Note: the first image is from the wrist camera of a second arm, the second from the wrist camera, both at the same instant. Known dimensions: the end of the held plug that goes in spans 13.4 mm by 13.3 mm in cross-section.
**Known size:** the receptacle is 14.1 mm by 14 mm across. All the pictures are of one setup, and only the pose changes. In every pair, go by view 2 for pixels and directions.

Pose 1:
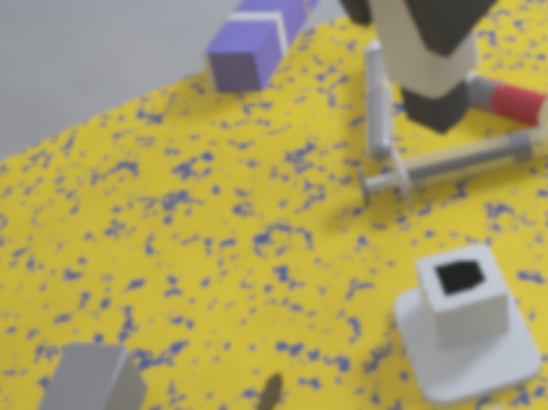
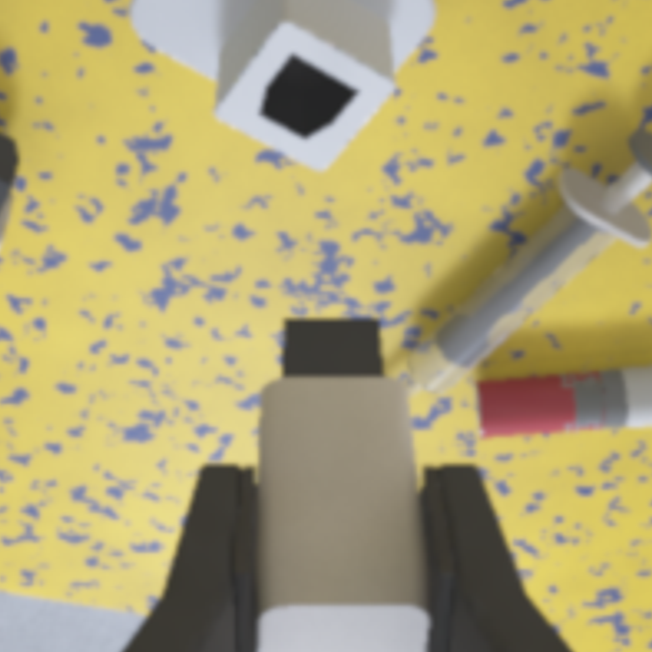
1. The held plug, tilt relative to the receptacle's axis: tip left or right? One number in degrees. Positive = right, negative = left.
-1

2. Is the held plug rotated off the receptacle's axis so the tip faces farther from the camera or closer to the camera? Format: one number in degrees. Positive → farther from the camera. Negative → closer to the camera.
6

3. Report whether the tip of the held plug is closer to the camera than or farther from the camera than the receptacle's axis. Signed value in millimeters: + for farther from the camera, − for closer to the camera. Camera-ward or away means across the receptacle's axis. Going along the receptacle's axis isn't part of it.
2.6
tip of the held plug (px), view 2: (330, 352)
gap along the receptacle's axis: 56.4 mm

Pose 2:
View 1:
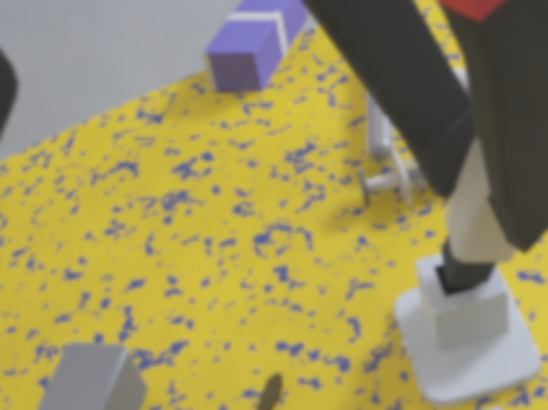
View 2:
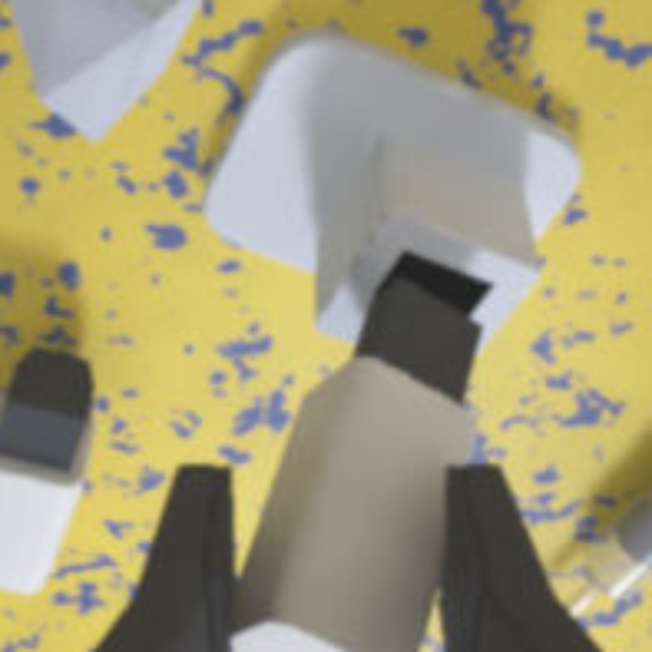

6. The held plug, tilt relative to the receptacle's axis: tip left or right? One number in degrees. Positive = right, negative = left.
17

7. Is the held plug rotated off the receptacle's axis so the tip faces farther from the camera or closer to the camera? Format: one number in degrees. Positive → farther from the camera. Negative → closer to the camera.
-11

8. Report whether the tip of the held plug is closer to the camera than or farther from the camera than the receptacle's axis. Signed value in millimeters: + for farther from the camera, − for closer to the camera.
0.7
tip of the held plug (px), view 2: (416, 320)
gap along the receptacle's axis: 2.8 mm

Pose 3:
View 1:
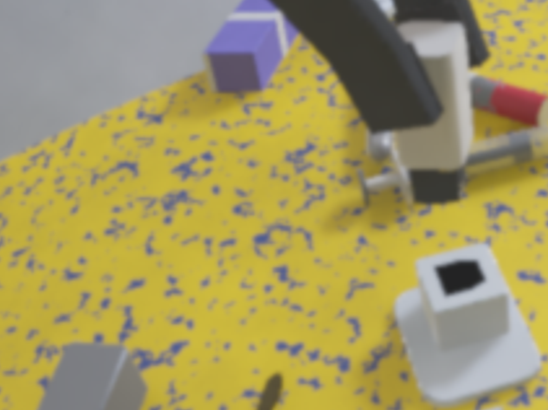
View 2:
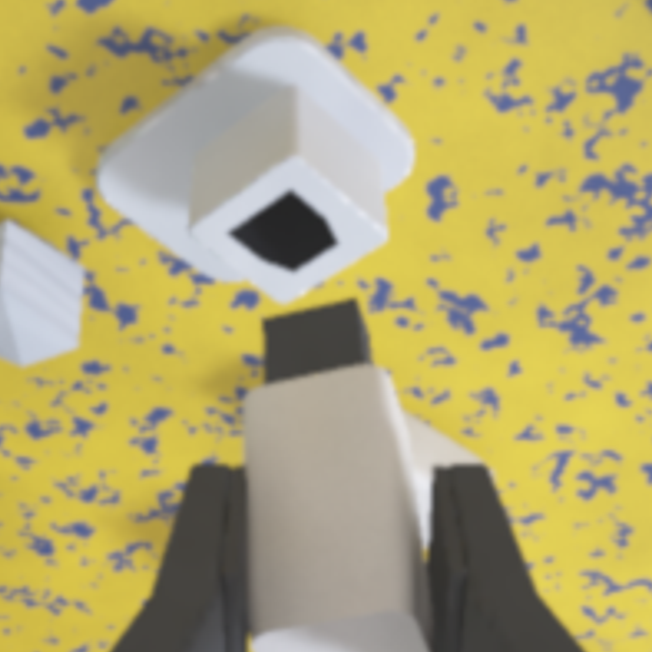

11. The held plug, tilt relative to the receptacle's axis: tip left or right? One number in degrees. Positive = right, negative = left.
-2

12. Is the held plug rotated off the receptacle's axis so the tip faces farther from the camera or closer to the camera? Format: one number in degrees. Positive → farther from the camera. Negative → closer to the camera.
2

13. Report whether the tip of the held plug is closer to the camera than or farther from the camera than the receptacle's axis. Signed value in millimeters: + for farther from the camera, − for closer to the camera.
-6.3
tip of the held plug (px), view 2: (321, 338)
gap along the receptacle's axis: 28.0 mm

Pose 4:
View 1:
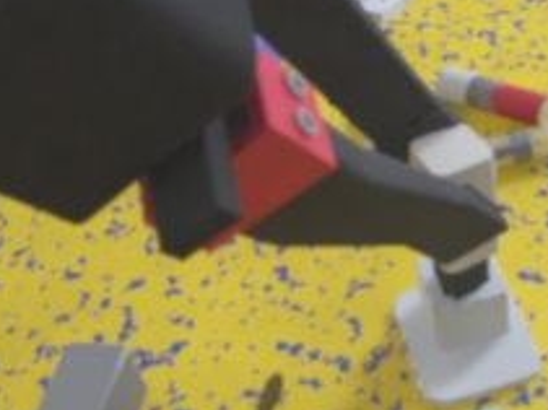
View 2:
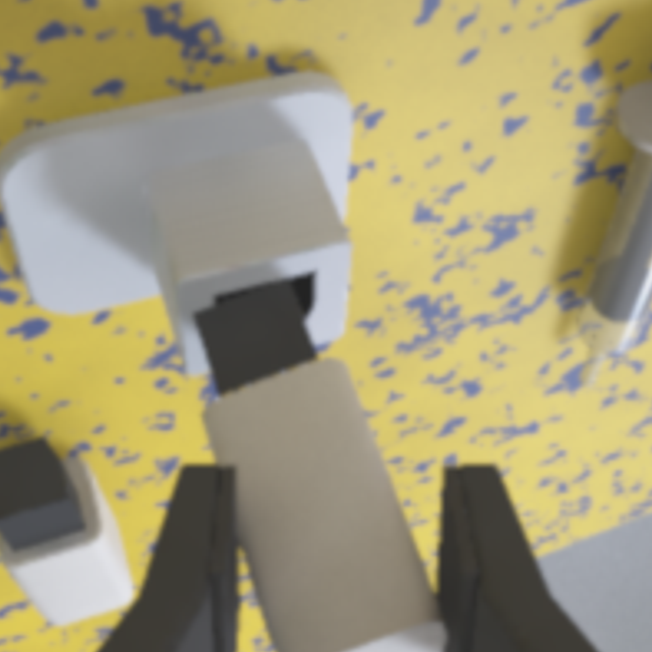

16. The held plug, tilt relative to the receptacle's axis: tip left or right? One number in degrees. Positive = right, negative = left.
0

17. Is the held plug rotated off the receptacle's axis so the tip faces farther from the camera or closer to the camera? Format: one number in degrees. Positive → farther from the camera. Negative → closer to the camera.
0

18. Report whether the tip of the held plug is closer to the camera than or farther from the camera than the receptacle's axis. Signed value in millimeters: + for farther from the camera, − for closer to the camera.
0.0
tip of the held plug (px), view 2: (251, 318)
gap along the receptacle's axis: 0.2 mm
